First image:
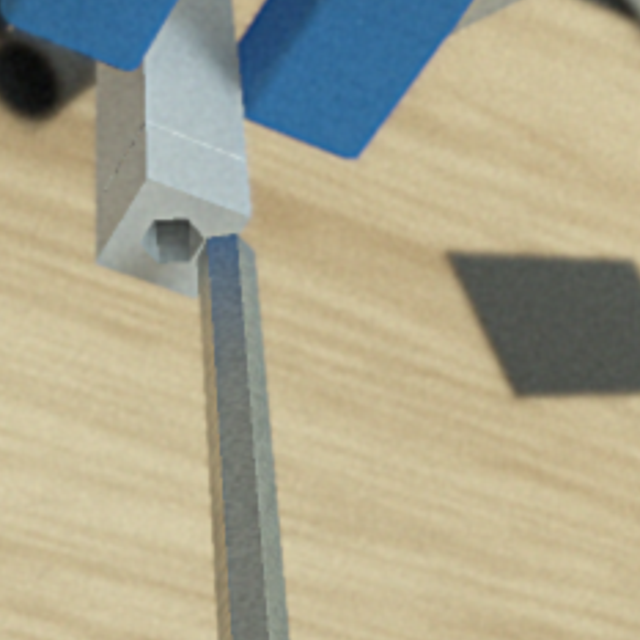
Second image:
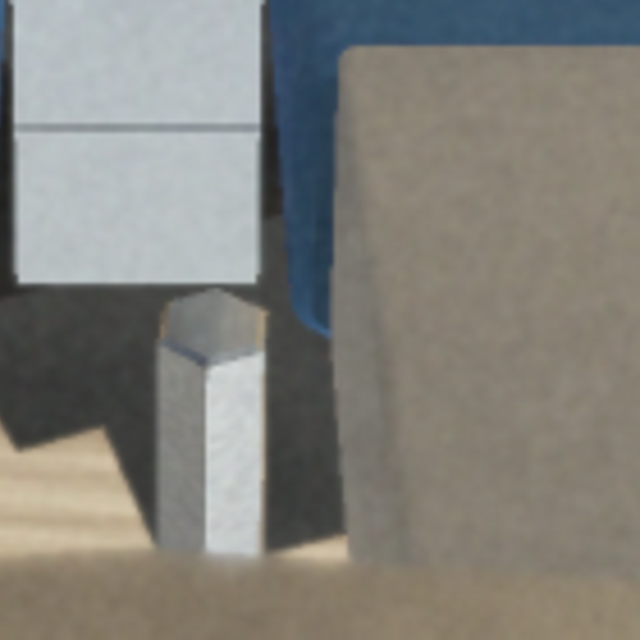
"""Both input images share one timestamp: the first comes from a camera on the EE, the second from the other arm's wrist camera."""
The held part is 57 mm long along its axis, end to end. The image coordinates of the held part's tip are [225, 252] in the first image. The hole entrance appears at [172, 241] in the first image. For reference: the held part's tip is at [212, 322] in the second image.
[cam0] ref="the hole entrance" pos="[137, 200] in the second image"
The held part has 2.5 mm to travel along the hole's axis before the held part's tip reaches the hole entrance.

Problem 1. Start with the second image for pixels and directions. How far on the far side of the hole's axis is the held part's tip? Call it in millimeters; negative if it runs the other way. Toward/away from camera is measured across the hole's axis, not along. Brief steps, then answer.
The second image: tip at [212, 322], hole at [137, 200]
The first image: tip at [225, 252], hole at [172, 241]
Let g be the gap along the axis, d the offset away from the second image's camera, and s the offset to the right in the second image
s ≈ 2.3 mm
In the second image it looks 3.5 mm out along the axis: 0.79 g - 0.61 d + 0.01 s = 3.5
In the first image it looks 0.8 mm out along the axis: 0.66 g + 0.67 d + 0.34 s = 0.8
Solving: g = 2.5 mm, d = -2.4 mm
So: -2.4
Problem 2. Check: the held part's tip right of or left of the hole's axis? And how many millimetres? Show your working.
Tip at [212, 322], hole at [137, 200]
Gap along the axis ≈ 2.5 mm
Pushed straight in, it lands at [213, 254]
Its miss has a component of 76.6 px right
Scale that way ≈ 32.79 px/mm
Offset = 76.6 / 32.79 = 2.3 mm
So: 2.3 mm right
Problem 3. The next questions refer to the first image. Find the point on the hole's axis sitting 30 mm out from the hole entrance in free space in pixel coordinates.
[187, 636]
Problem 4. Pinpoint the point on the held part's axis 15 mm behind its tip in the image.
[239, 434]
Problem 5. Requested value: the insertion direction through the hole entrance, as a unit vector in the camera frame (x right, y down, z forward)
[-0.06, -0.74, 0.67]
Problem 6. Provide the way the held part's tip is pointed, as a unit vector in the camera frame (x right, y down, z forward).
[-0.07, -0.74, 0.67]
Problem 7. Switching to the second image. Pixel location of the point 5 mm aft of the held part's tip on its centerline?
[211, 454]
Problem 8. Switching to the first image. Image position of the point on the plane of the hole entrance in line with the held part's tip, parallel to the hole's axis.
[224, 225]
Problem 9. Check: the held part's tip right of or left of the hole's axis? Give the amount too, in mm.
3.2 mm right
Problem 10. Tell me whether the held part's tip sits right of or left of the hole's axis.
right
